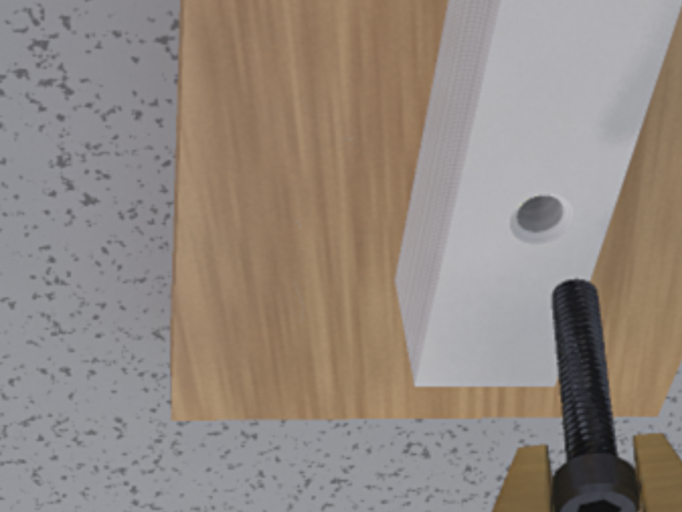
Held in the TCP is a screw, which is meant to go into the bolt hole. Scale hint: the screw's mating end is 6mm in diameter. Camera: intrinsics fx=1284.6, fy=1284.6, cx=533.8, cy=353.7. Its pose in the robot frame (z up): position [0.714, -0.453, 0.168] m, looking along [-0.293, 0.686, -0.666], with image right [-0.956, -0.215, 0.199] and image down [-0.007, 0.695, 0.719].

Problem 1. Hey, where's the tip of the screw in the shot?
[574, 294]

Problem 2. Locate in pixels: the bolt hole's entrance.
[541, 219]

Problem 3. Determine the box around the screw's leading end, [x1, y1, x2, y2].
[551, 277, 597, 310]

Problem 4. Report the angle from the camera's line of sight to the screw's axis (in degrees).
46

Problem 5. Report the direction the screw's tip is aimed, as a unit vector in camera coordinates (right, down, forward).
[-0.05, -0.74, 0.67]

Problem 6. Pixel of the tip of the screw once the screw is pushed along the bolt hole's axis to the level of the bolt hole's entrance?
[550, 217]

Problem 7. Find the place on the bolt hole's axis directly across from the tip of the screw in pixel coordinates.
[565, 296]

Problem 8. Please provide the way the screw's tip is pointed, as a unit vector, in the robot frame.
[-0.14, -0.05, -0.99]

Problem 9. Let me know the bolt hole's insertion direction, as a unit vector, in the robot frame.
[0.00, 0.00, -1.00]

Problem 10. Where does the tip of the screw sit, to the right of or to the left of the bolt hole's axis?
right

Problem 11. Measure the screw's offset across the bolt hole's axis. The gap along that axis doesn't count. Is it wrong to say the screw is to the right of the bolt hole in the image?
No

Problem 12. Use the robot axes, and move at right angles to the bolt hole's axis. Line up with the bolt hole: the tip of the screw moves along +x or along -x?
+x

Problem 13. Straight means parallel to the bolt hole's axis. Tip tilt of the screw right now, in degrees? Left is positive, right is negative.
-8°
